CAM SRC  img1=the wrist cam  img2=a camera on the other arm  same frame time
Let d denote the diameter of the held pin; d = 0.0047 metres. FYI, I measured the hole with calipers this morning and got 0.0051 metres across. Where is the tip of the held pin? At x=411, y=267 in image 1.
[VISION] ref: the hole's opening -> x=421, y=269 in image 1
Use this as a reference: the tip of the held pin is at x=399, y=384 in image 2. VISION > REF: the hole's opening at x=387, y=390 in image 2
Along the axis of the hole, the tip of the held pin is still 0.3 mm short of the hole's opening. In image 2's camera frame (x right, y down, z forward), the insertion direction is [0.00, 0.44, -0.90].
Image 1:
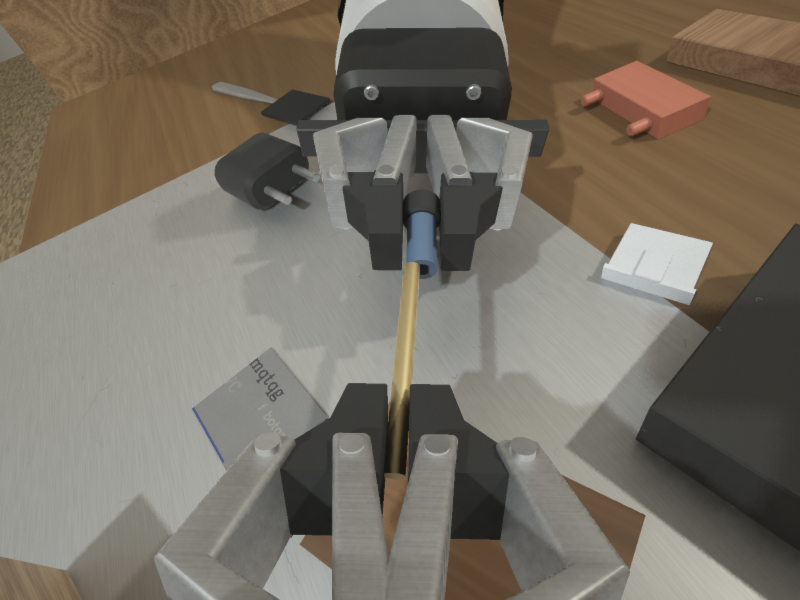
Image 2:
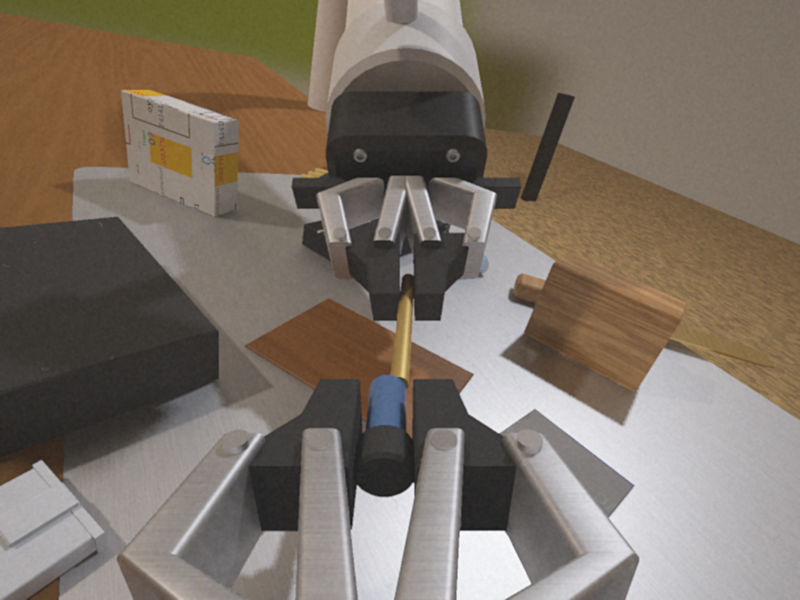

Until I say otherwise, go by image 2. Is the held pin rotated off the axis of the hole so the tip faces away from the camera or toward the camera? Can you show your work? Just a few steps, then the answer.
Tip at x=399, y=384
50 mm back along its center line: x=407, y=288
If it were straight, that would be at x=399, y=295
The difference has a component of 7.4 px toward the camera
At about 2.65 px/mm, that's 7.4 / 2.65 = 2.8 mm
Its rear end leans asin(2.8 / 50) = 3° that way, so its tip points away from the camera
Final answer: Away
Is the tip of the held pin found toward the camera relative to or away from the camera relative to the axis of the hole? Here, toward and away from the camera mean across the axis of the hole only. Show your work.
Image 2: tip at x=399, y=384, hole at x=387, y=390
Image 1: tip at x=411, y=267, hole at x=421, y=269
Let g be the gap along the axis, d the offset away from image 2's camera, and s the offset to the right in image 2
s ≈ 2.8 mm
In image 2 it looks 1.4 mm out along the axis: 0.61 g - 0.79 d + 0.02 s = 1.4
In image 1 it looks -0.7 mm out along the axis: 0.79 g + 0.61 d = -0.7
Solving: g = 0.3 mm, d = -1.5 mm
Final answer: Toward
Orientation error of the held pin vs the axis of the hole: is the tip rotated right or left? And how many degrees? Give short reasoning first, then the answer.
Tip at x=399, y=384
50 mm back along its center line: x=407, y=288
If it were straight, that would be at x=399, y=295
The difference has a component of 7.8 px right
At about 2.93 px/mm, that's 7.8 / 2.93 = 2.7 mm
Its rear end leans asin(2.7 / 50) = 3° that way, so its tip points left
Final answer: 3° left
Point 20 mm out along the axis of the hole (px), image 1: x=422, y=330
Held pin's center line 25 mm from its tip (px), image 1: x=405, y=343
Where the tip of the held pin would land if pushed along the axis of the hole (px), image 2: x=399, y=385
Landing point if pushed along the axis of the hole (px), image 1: x=411, y=266
